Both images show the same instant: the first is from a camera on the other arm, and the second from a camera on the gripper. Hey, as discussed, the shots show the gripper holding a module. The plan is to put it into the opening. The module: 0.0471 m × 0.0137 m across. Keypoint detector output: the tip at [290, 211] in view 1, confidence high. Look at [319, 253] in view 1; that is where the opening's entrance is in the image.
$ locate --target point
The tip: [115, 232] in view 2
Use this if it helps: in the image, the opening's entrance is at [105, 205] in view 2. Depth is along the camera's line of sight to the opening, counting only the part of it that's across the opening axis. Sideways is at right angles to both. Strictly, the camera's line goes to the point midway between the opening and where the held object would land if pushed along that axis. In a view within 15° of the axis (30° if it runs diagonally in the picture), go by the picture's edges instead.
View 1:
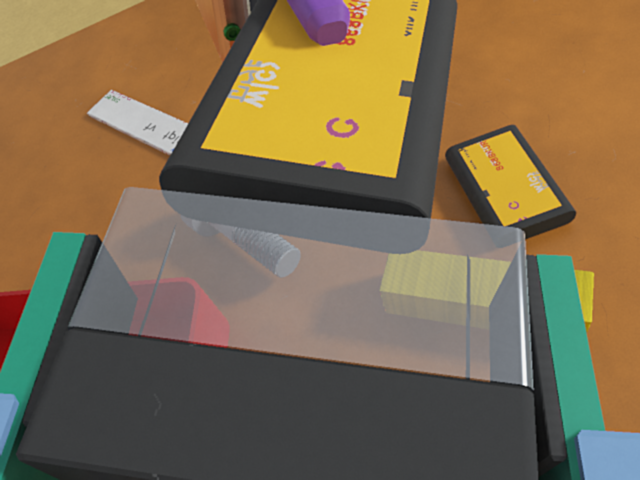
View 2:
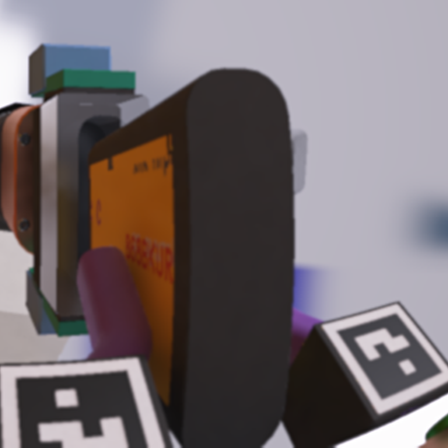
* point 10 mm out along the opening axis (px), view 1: [327, 204]
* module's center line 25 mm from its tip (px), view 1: [321, 120]
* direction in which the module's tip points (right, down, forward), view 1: [-0.21, 0.75, -0.62]
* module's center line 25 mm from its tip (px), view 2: [140, 241]
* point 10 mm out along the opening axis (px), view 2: [117, 209]
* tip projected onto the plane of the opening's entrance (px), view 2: [106, 228]
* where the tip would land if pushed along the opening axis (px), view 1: [282, 248]
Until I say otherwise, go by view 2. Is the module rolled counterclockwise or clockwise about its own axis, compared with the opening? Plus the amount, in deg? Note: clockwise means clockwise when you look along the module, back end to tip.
0.3° counterclockwise
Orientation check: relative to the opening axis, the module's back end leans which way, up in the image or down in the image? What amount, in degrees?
1.1° up
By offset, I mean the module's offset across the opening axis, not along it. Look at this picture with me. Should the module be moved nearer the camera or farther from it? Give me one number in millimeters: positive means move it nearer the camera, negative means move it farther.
+2.6 mm
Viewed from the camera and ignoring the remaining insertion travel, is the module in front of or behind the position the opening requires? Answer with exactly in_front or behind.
behind
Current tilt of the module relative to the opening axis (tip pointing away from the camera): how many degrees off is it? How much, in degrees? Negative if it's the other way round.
+8.0
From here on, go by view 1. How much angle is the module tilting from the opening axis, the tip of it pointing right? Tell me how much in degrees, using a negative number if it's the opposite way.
-4.9
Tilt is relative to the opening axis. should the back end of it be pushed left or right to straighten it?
left
